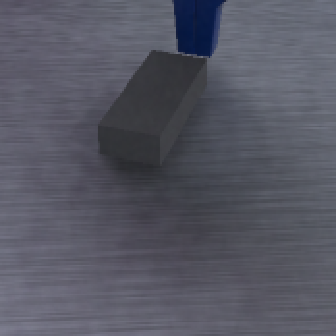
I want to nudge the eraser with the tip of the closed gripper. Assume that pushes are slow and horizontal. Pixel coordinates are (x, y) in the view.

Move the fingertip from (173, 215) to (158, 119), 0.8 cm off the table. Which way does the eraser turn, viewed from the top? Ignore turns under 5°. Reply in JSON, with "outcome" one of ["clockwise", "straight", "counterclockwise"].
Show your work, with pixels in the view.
In the view, it goes mostly up.
The center of mass is at (155, 104).
The push's line passes through the center of mass.
Pushing up, through the center of mass, slides it with almost no turn.
Answer: {"outcome": "straight"}
